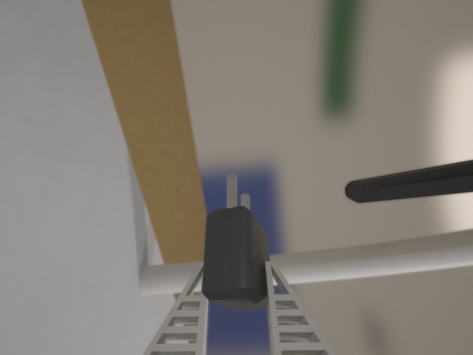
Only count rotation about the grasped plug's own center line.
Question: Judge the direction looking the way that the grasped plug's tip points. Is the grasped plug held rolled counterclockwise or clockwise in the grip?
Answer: Counterclockwise

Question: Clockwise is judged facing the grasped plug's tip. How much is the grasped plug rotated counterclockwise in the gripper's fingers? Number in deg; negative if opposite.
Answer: -19

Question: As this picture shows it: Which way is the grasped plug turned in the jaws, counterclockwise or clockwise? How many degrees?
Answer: 19° counterclockwise

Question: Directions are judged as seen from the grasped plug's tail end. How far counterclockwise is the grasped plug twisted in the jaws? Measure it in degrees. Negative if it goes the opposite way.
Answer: 19
